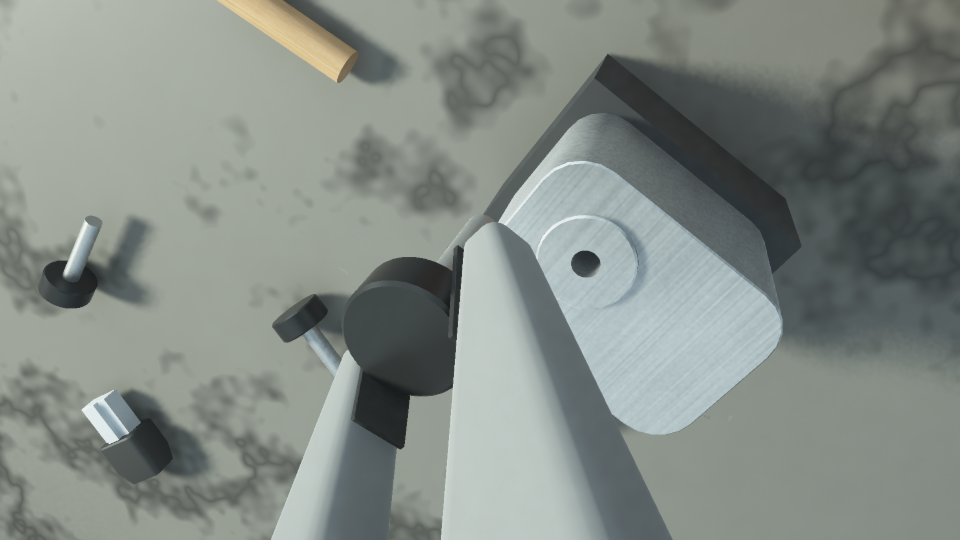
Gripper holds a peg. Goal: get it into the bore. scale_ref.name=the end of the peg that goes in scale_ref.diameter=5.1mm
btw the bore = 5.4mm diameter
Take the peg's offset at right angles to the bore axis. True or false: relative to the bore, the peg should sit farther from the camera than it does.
True

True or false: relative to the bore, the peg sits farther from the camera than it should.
False

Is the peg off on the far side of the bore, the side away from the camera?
No

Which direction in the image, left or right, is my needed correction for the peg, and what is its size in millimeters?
Right, 18 mm

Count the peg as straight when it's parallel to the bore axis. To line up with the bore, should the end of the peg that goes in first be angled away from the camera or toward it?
away

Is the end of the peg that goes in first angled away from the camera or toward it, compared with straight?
toward

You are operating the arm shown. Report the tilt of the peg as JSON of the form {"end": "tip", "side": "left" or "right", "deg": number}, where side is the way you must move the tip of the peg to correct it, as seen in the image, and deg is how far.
{"end": "tip", "side": "left", "deg": 3}
